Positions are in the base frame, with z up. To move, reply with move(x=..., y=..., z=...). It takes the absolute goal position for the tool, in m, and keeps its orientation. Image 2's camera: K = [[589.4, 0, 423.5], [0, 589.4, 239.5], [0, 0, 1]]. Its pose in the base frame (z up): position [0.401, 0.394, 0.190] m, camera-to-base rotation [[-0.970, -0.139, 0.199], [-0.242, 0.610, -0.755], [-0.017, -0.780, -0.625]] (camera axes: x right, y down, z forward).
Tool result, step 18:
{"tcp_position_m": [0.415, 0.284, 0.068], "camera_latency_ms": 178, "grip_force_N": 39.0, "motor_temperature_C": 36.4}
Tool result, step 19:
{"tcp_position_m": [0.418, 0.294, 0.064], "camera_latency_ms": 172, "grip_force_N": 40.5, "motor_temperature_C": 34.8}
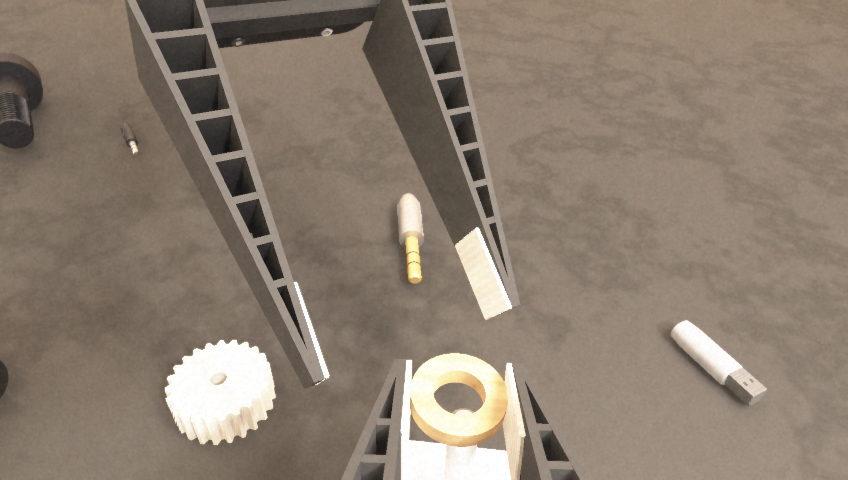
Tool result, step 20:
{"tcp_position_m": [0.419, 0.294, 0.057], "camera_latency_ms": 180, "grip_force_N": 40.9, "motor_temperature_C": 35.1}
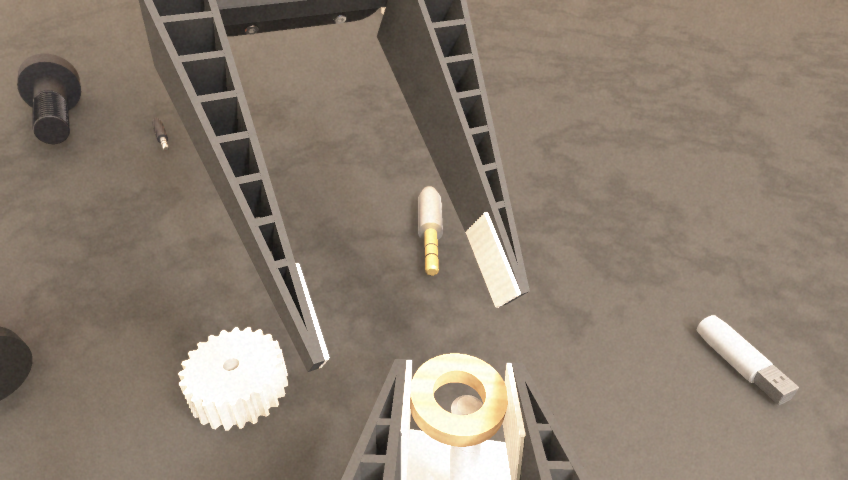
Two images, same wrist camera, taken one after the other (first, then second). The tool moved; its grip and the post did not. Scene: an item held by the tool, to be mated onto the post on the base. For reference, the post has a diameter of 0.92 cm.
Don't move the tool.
move(x=0.419, y=0.294, z=0.057)

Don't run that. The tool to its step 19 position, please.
move(x=0.418, y=0.294, z=0.064)
